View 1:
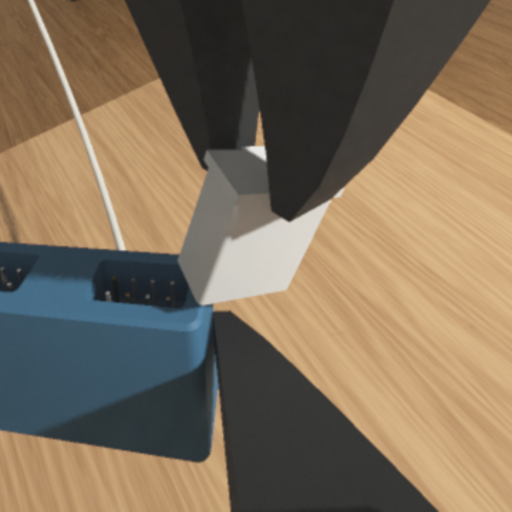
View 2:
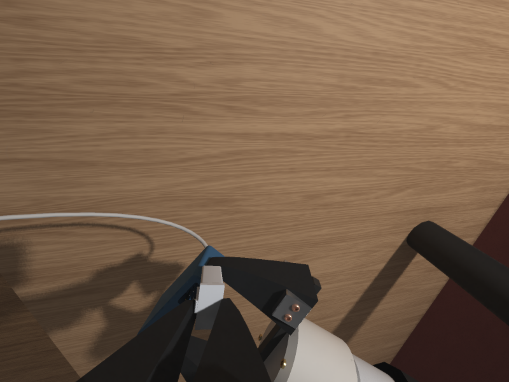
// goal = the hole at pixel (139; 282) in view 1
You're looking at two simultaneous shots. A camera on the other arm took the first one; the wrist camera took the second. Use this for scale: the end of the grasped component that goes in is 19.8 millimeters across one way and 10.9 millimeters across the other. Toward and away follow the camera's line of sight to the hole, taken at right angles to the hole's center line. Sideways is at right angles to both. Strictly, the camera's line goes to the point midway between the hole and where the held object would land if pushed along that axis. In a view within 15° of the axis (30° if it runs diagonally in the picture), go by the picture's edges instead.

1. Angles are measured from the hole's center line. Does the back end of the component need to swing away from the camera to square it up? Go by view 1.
Yes

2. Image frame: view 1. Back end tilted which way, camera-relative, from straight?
Toward the camera.

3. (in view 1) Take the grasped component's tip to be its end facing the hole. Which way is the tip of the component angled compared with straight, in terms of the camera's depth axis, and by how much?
Away from the camera, 6.9°

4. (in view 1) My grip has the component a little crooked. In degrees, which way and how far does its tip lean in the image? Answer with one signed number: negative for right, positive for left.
17.7°

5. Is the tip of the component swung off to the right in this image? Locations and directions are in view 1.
No.

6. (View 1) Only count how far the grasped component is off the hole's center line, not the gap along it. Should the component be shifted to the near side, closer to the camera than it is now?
No

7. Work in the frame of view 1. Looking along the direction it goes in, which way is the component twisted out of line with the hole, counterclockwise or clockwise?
It's twisted 32.9° counterclockwise out of line.

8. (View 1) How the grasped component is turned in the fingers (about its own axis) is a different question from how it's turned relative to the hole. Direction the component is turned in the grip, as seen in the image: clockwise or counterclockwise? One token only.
clockwise

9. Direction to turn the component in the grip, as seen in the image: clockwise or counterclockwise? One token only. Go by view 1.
counterclockwise

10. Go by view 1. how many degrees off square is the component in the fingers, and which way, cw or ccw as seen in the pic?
11.4° cw

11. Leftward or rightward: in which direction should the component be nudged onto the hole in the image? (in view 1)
Leftward

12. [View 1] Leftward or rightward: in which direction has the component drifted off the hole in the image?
Rightward

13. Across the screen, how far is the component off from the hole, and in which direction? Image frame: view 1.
18.4 mm to the right
